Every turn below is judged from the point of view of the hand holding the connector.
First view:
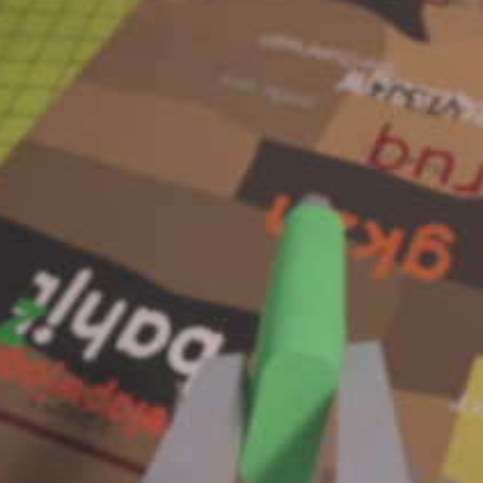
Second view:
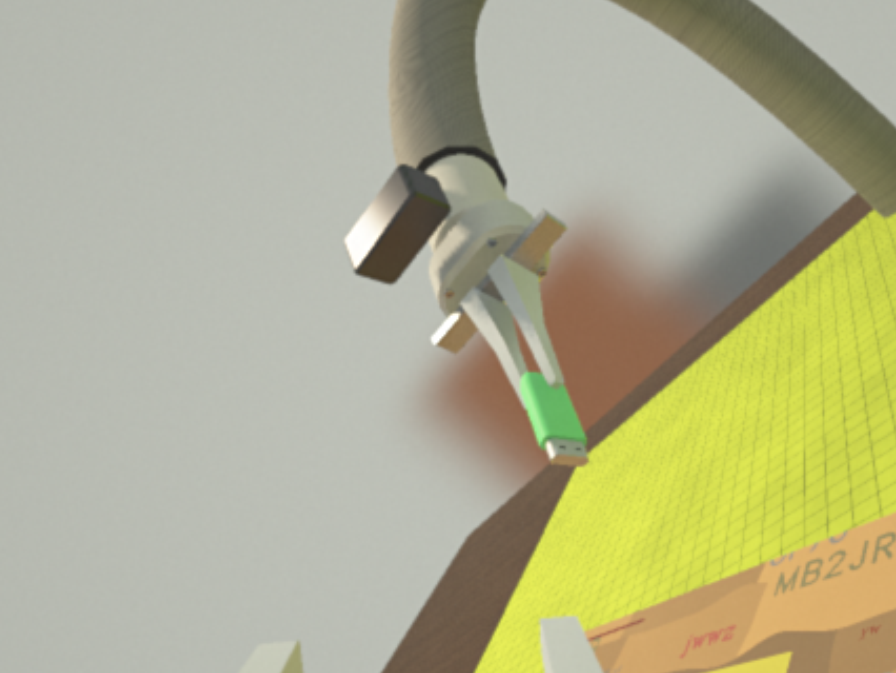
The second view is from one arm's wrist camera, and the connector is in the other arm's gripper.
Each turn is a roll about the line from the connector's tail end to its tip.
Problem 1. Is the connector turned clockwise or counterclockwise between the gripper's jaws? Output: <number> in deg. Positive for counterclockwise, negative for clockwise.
-18

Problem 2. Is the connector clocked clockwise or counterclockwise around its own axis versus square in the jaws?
clockwise
